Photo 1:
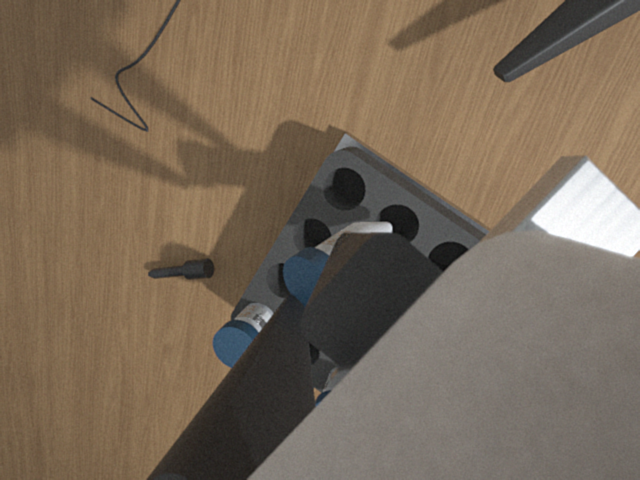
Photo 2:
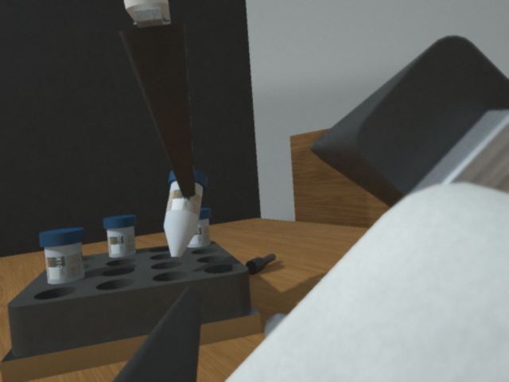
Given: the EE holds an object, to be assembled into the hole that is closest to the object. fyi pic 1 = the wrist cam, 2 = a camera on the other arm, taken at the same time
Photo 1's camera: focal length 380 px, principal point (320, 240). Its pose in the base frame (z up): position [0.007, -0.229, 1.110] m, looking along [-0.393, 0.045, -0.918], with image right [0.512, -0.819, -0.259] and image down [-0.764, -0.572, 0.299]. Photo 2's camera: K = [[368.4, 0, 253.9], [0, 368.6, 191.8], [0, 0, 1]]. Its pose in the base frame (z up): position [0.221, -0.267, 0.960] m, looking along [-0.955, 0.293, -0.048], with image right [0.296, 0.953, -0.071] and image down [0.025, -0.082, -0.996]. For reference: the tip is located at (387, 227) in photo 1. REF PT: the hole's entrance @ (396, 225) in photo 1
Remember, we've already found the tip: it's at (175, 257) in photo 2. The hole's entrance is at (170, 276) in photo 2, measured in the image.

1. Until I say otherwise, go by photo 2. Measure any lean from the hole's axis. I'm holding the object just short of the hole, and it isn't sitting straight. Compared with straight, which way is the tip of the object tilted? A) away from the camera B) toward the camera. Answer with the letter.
B

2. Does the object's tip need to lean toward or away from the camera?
It needs to lean away from the camera.

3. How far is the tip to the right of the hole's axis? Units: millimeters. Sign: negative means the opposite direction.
+4.9

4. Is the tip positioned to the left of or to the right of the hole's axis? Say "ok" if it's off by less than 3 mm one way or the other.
Right

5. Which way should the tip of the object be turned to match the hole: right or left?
Right

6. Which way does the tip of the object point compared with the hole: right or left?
Left
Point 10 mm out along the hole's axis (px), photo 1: (395, 230)
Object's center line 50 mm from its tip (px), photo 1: (330, 269)
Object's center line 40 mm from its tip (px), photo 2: (183, 207)
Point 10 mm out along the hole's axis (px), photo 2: (169, 262)
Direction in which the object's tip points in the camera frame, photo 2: [-0.07, 0.91, -0.42]
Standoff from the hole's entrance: 13.0 mm
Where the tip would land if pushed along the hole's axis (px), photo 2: (177, 275)
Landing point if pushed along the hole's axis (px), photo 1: (389, 221)

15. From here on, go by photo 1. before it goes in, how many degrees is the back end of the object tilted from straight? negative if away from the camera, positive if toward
-18.8°

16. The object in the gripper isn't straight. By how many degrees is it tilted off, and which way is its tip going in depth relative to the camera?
18.8°, tip toward the camera
